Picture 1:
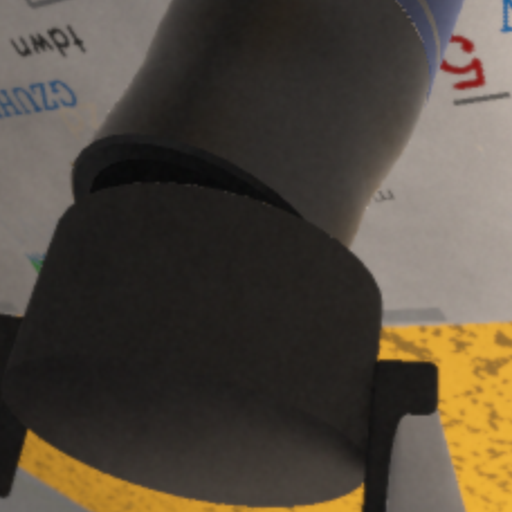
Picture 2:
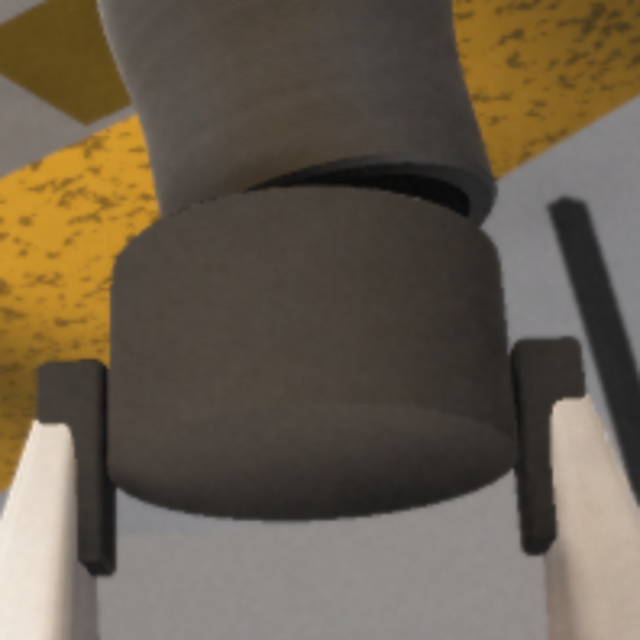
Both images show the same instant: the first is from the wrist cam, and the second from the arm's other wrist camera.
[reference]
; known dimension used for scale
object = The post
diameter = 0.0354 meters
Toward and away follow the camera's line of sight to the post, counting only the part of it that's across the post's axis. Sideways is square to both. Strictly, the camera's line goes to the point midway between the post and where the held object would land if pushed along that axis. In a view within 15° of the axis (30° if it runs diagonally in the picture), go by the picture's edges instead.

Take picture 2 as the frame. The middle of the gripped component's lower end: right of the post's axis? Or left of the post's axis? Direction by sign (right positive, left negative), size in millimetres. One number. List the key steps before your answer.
Leading end at (306, 277), post at (336, 239)
Gap along the axis ≈ 4.0 mm
Pushed straight on, it lands at (297, 242)
Its miss has a component of 38.8 px left
Scale that way ≈ 9.58 px/mm
Offset = 38.8 / 9.58 = 4.1 mm
Answer: -4.1
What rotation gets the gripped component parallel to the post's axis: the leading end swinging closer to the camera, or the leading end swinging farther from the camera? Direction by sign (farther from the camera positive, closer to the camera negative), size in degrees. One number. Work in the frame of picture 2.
-5
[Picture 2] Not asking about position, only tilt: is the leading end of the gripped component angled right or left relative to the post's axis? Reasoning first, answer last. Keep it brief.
Leading end at (306, 277)
20 mm back along its center line: (313, 464)
If it were straight, that would be at (351, 462)
The difference has a component of 36.3 px left
At about 10.19 px/mm, that's 36.3 / 10.19 = 3.6 mm
Its back end leans asin(3.6 / 20) = 10° that way, so its leading end points right
Answer: Right
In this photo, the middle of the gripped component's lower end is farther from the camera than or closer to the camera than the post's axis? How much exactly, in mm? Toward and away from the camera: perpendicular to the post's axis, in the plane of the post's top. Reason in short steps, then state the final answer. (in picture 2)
Picture 2: leading end at (306, 277), post at (336, 239)
Picture 1: leading end at (215, 286), post at (194, 245)
Let g be the gap along the axis, d the offset away from picture 2's camera, and s the offset to the right in picture 2
s ≈ -4.1 mm
In picture 2 it looks 3.0 mm out along the axis: 0.93 g + 0.37 d + 0.01 s = 3.0
In picture 1 it looks 3.1 mm out along the axis: 0.85 g - 0.44 d + 0.27 s = 3.1
Solving: g = 4.0 mm, d = -1.8 mm
Answer: Closer, 1.8 mm
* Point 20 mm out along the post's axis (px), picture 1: (124, 378)
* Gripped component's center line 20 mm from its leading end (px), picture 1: (182, 439)
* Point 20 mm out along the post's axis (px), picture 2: (382, 418)
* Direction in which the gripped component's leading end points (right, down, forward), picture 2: [-0.07, -0.95, 0.31]
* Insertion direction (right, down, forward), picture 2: [-0.25, -0.94, 0.23]
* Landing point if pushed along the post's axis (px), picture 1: (227, 261)
